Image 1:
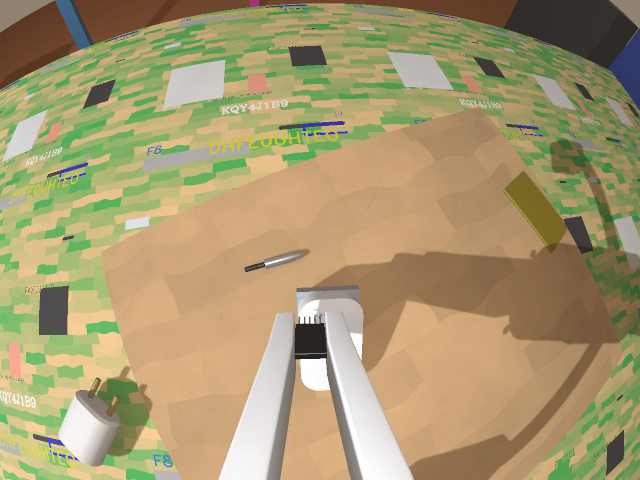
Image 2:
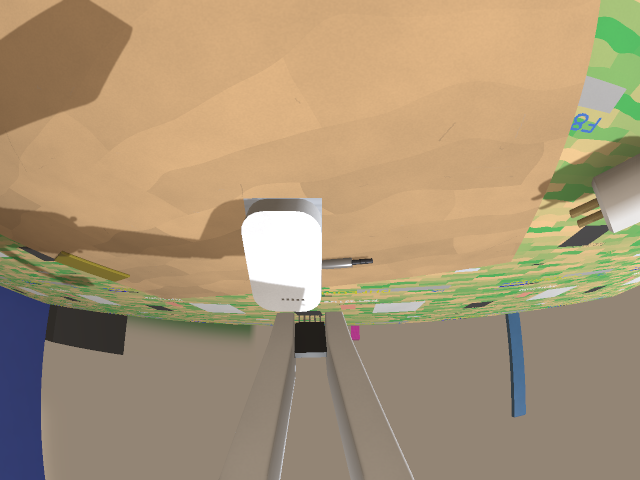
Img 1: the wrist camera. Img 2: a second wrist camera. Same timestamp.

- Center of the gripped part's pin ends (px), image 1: (309, 317)
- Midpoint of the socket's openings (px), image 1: (325, 315)
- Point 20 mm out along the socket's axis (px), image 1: (330, 333)
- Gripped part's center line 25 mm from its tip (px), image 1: (310, 351)
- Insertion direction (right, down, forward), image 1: [-0.09, -0.19, 0.98]
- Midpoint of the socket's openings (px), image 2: (292, 299)
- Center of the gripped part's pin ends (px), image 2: (309, 315)
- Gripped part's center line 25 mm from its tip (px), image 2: (310, 350)
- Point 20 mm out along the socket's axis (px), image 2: (289, 330)
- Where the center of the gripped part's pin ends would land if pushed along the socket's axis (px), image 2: (310, 304)
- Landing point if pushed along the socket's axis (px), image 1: (308, 310)
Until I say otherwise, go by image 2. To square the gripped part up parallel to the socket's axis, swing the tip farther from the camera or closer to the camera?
Closer
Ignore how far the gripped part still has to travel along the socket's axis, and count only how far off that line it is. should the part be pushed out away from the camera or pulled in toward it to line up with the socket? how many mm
pulled in toward the camera, 2.3 mm
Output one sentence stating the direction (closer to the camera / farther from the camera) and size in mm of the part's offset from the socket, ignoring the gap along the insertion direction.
The part is 2.3 mm farther from the camera.
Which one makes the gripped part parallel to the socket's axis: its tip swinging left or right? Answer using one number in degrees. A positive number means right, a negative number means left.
2
